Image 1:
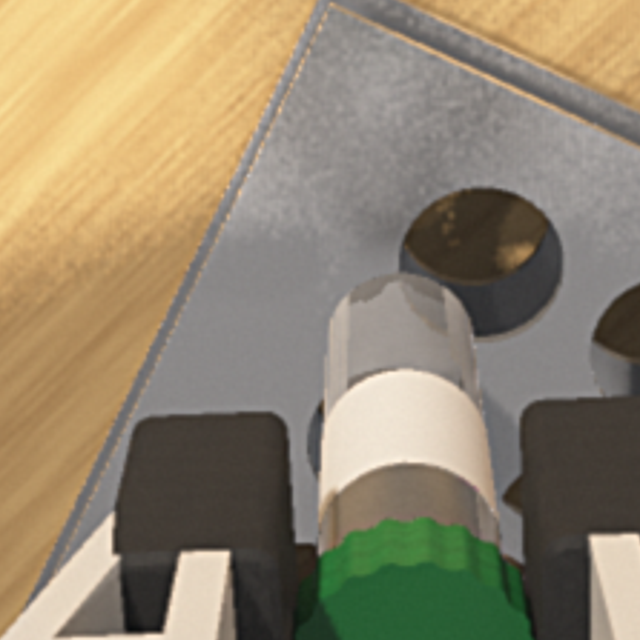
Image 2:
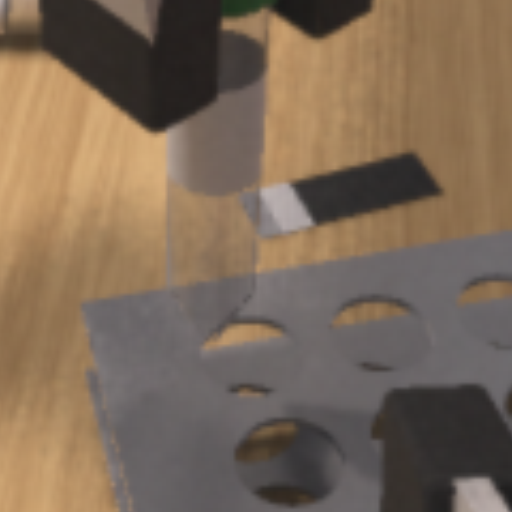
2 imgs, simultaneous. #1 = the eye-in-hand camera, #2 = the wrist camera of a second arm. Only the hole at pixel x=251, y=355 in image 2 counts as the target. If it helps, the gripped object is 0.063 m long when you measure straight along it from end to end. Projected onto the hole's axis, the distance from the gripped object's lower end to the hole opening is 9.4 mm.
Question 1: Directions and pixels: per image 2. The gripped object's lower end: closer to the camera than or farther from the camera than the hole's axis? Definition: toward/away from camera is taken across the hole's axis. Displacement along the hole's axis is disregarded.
closer
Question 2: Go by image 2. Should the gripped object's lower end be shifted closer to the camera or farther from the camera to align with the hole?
farther
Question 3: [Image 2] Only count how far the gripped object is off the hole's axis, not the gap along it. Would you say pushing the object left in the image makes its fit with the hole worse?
Yes
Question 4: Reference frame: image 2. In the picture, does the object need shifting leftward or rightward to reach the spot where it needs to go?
It needs shifting rightward.
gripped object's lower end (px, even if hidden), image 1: (398, 297)
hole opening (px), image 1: (481, 266)
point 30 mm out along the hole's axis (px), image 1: (501, 397)
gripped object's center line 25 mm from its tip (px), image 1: (403, 414)
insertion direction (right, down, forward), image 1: [0.01, -0.29, 0.96]
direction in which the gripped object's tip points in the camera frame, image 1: [0.01, -0.29, 0.96]
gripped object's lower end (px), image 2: (210, 333)
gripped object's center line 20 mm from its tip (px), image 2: (212, 227)
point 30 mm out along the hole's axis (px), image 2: (260, 200)
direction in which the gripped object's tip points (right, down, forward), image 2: [0.04, 0.70, 0.72]
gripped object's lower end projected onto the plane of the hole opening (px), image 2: (209, 378)
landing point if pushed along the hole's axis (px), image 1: (396, 261)
